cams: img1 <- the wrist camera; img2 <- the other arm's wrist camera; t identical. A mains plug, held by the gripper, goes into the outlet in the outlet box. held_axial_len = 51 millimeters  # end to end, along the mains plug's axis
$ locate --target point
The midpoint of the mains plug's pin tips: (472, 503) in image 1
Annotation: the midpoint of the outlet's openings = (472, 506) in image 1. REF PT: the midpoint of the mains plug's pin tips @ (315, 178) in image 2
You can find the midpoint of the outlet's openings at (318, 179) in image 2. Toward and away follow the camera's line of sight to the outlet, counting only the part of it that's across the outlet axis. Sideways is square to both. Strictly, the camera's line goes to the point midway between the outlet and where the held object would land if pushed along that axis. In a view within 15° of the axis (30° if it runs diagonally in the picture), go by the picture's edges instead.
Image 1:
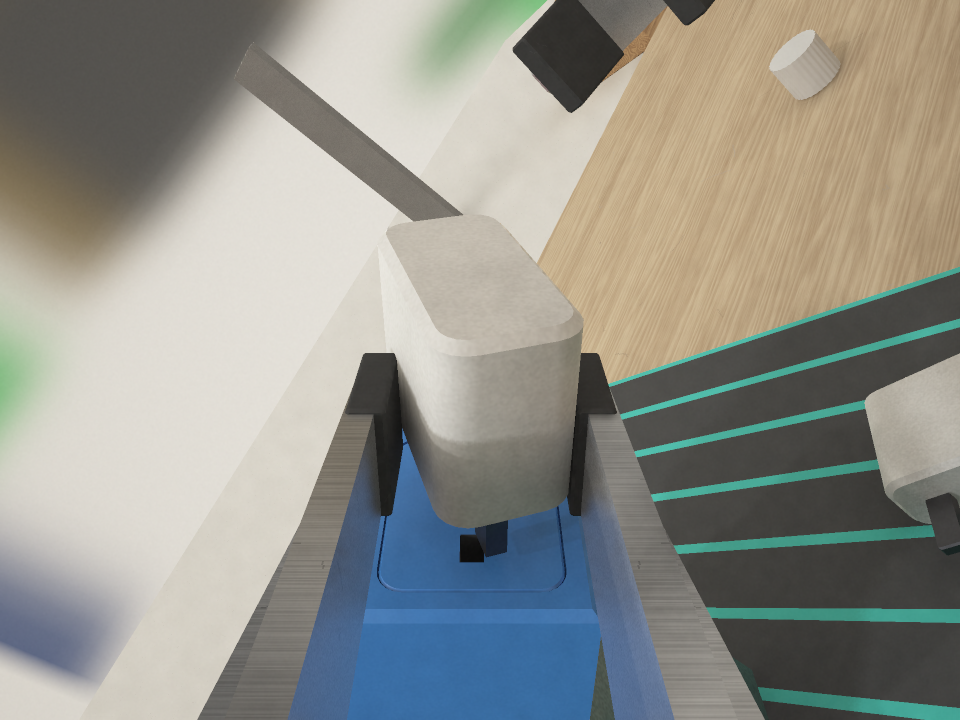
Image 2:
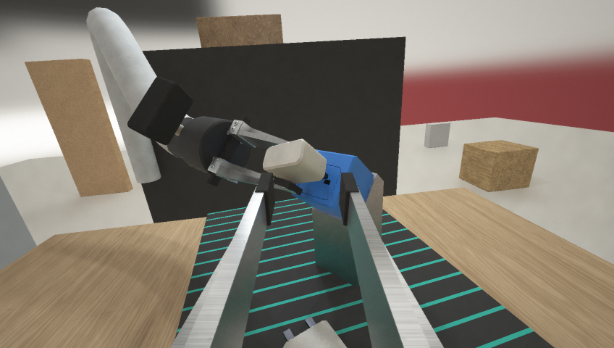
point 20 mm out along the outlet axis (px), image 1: (471, 425)
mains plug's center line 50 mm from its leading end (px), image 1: (470, 272)
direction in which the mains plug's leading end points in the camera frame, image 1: [0.00, 0.83, 0.55]
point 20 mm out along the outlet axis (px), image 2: (306, 171)
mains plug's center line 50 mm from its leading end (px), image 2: (282, 154)
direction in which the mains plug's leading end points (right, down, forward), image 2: [0.58, 0.41, 0.71]
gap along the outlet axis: 2.2 mm
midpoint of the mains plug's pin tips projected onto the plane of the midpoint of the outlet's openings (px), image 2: (317, 179)
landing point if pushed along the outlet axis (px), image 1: (472, 511)
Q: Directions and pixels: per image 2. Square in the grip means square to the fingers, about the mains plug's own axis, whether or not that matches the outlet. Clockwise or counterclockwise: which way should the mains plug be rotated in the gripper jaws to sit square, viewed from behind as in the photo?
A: Clockwise
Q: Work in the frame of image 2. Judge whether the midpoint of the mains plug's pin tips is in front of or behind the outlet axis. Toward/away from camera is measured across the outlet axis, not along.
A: behind
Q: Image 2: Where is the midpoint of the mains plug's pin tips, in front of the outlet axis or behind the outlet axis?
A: behind
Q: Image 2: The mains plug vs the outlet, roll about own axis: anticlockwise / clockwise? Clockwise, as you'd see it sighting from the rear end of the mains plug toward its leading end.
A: anticlockwise
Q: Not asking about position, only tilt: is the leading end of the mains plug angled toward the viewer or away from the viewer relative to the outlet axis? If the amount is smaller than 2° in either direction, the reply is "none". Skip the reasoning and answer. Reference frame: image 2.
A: none
